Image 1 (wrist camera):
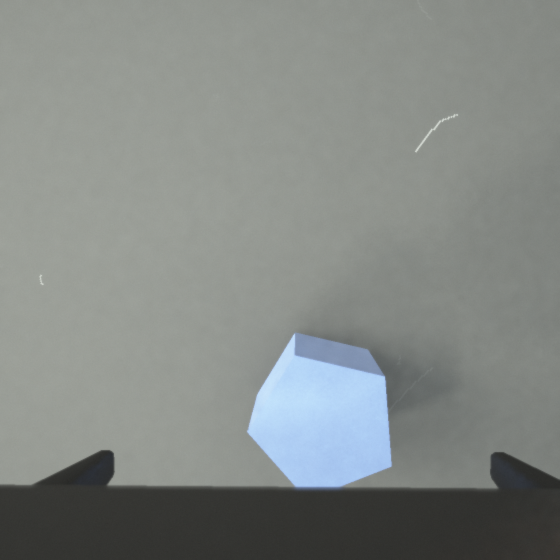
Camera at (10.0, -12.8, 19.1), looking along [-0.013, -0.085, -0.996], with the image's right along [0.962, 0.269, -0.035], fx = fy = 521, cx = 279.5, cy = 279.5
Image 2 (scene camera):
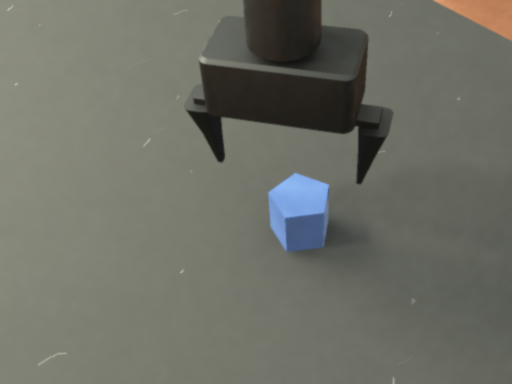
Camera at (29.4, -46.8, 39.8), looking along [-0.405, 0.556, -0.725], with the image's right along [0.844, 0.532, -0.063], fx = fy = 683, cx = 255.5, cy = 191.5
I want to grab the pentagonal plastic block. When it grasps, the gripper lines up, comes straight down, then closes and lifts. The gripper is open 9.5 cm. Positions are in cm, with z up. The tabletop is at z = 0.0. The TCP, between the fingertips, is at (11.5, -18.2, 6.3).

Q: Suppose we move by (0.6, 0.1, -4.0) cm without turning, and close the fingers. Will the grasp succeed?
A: Yes.

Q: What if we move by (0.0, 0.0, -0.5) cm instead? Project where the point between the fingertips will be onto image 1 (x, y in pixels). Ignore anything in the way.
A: (299, 455)

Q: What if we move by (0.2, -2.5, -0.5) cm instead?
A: (281, 543)

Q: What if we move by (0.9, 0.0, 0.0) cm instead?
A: (334, 473)
